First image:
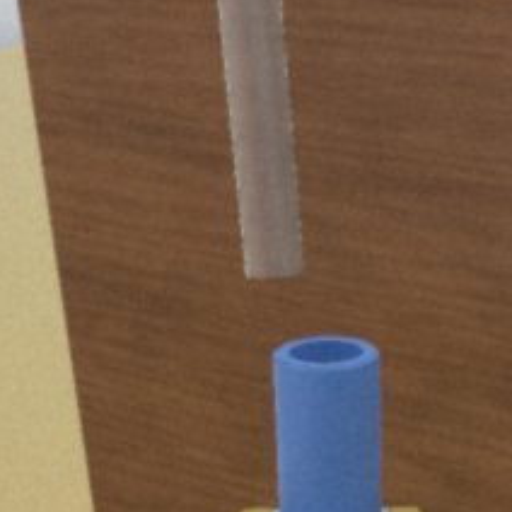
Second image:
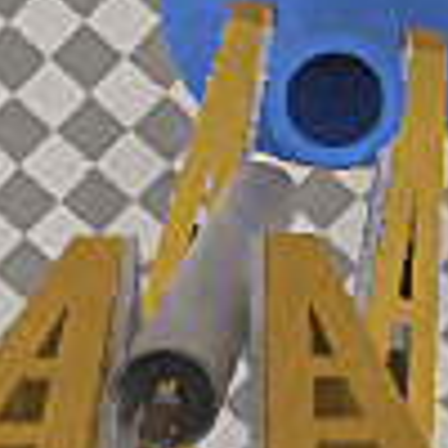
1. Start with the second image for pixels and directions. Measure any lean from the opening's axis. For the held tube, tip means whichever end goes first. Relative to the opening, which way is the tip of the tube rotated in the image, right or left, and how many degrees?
Right, 2.4 degrees
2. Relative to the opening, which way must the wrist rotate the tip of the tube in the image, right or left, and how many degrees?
Left, 2.4 degrees
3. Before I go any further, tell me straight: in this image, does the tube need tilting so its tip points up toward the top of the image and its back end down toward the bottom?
Yes
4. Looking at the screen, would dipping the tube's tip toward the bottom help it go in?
No
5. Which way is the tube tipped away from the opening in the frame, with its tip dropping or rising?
dropping
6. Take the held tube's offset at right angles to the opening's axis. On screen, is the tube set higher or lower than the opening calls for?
lower
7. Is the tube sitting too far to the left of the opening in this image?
Yes
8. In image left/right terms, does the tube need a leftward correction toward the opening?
No
